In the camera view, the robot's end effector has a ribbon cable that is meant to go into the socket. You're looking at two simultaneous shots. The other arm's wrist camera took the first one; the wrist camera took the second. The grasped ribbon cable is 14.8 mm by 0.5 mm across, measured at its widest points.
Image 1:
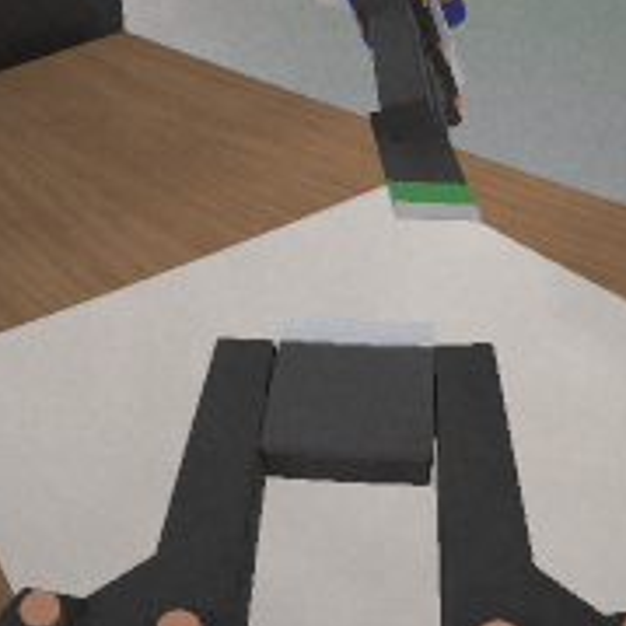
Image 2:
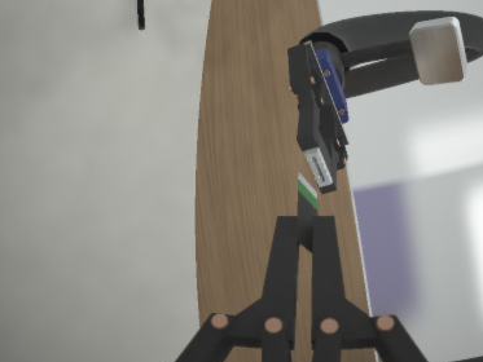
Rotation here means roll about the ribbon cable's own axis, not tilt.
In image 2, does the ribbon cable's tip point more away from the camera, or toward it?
away
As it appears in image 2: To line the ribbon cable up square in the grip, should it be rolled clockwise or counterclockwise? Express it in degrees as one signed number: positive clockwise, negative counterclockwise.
29
